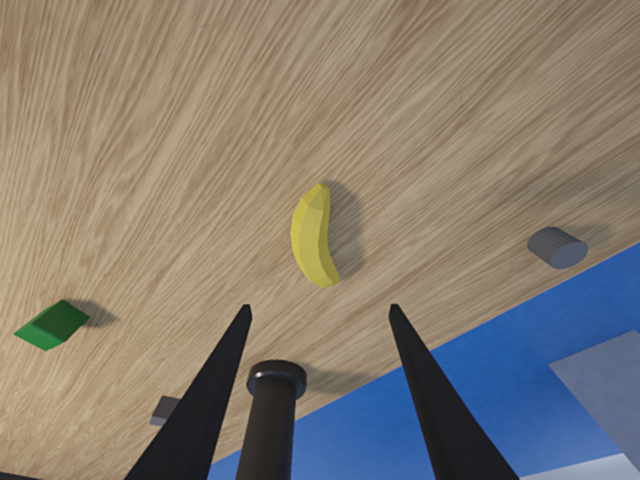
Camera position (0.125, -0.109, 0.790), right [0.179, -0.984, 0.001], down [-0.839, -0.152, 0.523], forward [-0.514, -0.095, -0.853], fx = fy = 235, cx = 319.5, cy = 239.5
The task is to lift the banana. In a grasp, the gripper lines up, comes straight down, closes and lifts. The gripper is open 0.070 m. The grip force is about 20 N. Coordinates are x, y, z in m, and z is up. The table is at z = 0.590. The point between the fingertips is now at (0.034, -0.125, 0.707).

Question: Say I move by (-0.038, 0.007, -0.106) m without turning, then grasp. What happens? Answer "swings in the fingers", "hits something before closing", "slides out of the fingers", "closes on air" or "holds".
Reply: holds

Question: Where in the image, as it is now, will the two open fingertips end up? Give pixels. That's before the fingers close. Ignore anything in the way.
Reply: (269, 251) and (341, 251)

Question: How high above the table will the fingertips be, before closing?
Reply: 0.012 m
